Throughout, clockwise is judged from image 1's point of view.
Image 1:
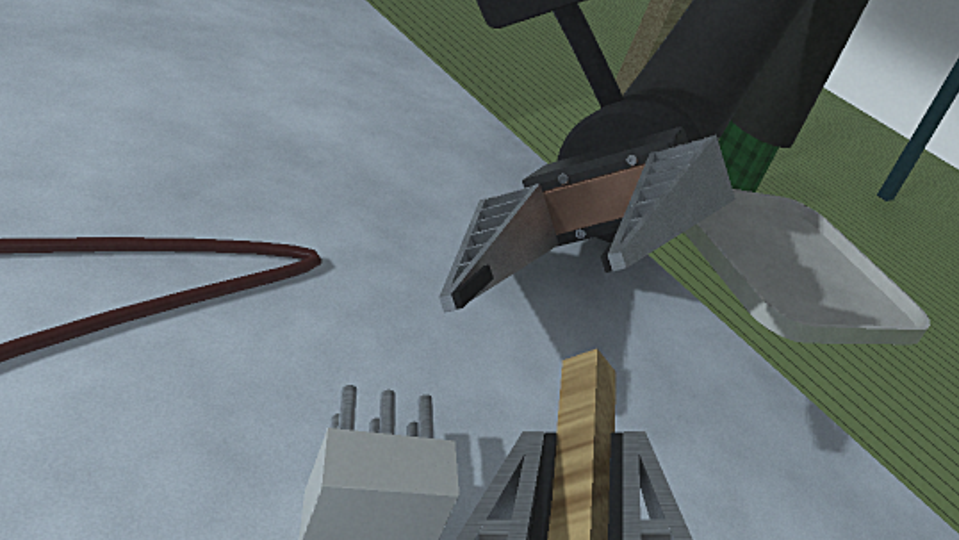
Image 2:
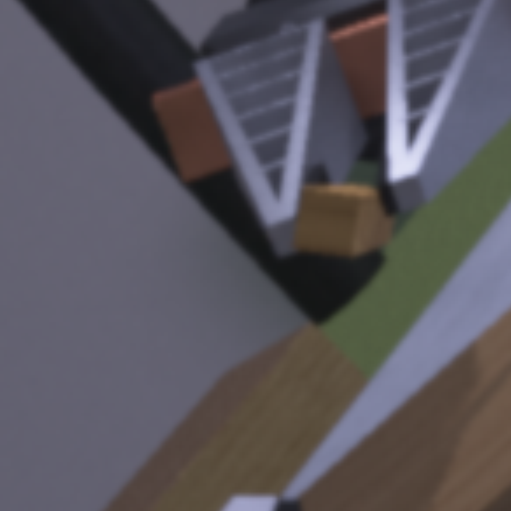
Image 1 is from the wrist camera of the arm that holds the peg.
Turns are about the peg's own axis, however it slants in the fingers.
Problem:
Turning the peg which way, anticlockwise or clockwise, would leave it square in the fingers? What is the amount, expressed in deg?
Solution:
27° clockwise
